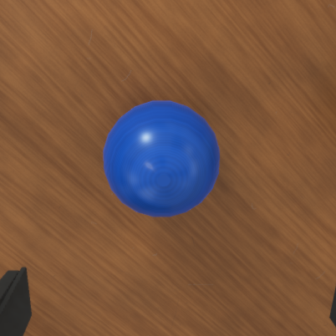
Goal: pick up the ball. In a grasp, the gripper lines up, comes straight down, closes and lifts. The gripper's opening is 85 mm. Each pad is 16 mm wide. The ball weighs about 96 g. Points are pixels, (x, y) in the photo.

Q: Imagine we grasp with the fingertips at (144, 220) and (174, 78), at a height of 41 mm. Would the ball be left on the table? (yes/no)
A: no
